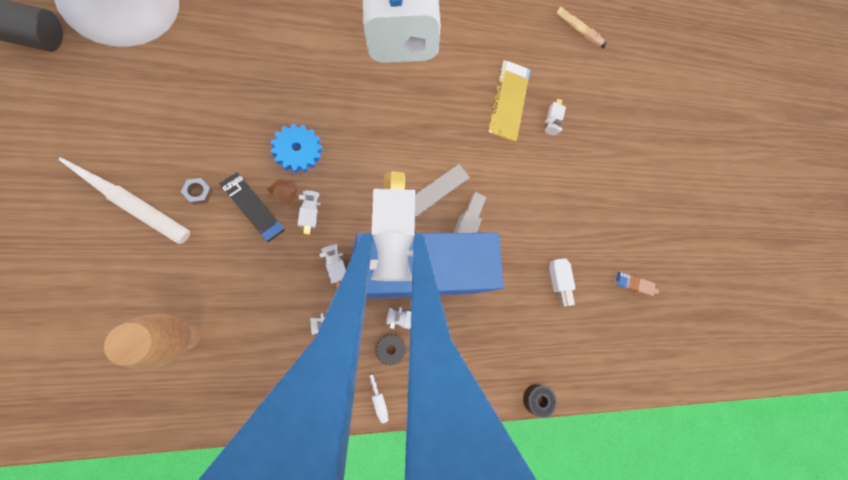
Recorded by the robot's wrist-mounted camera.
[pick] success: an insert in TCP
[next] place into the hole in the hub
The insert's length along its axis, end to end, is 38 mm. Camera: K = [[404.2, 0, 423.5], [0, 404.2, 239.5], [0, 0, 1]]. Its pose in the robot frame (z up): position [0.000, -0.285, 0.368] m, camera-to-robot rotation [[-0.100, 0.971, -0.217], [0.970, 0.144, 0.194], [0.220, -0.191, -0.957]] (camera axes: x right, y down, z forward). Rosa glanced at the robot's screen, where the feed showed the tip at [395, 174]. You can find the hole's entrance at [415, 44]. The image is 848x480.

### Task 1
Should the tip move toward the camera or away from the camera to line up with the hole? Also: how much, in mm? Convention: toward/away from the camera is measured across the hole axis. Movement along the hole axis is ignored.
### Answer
Toward, 6 mm
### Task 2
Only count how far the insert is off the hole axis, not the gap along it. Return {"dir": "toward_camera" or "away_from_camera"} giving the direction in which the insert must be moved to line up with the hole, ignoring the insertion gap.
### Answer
{"dir": "toward_camera"}
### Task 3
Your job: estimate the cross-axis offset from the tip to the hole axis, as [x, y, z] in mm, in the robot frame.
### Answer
[-1.7, 8.2, 8.4]
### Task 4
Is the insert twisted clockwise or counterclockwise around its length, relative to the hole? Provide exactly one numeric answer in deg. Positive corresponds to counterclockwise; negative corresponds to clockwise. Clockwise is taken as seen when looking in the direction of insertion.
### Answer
0.0
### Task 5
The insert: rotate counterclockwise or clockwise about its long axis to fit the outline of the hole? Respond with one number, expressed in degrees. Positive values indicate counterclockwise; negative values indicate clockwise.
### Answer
0.0
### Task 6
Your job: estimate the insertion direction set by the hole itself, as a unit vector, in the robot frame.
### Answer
[-0.99, -0.16, -0.04]
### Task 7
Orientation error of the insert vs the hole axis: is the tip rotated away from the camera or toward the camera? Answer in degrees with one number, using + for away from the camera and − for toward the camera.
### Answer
-3.4
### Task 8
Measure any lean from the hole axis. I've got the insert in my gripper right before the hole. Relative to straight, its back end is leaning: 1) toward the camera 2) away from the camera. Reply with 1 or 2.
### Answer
2
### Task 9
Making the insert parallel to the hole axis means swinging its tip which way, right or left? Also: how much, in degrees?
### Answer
Left, 4.8°
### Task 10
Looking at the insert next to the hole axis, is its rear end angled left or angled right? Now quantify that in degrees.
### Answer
Left, 4.8°
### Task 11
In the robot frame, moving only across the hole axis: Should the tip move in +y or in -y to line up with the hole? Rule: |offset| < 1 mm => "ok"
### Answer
+y
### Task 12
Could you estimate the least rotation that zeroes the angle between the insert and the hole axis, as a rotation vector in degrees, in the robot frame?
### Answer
[1, -4, 4]
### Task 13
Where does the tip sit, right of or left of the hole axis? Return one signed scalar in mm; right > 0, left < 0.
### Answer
-10
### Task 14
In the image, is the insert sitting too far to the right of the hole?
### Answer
No
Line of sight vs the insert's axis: 71.5°
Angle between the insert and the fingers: 34.1°
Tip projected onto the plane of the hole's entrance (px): [389, 57]
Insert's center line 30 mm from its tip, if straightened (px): [399, 256]
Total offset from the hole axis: 12 mm
